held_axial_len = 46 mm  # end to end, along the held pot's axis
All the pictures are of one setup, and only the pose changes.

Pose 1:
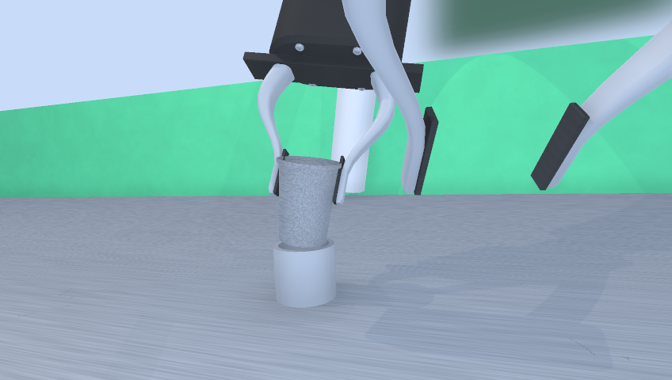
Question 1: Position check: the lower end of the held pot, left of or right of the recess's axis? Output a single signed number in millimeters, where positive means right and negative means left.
-0.5

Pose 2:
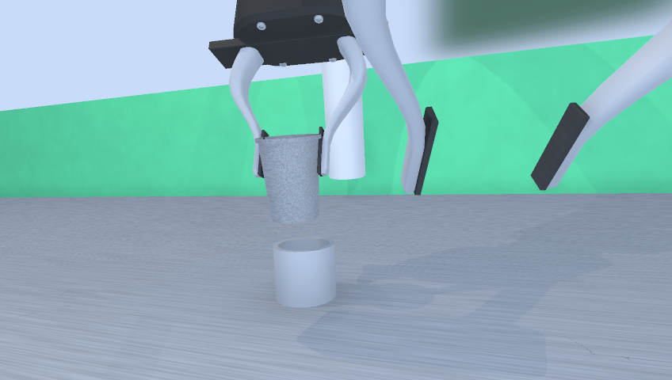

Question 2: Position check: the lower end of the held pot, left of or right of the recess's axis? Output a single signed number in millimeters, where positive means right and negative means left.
-4.1

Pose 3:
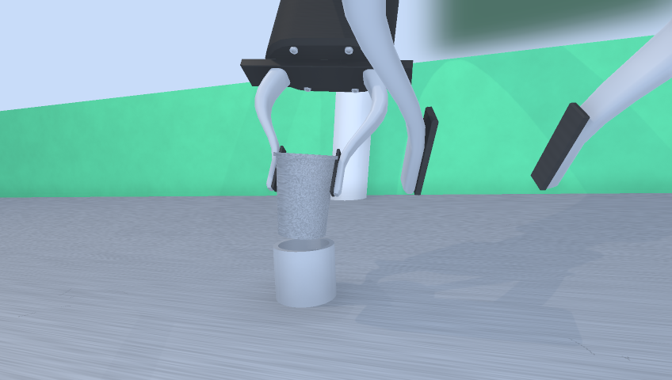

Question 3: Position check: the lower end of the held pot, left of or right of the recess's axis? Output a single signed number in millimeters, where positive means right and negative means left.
-0.9

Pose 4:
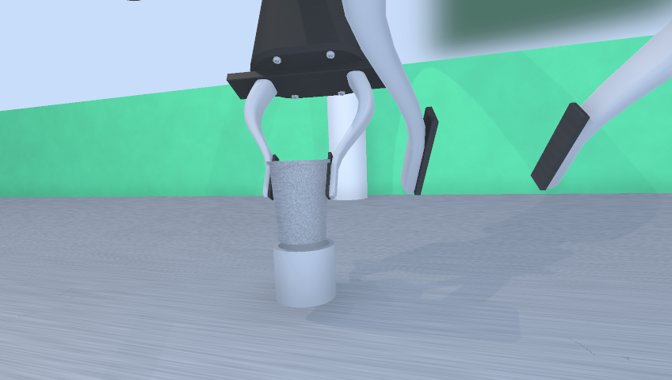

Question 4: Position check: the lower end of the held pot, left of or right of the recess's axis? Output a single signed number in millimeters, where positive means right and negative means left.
-0.8
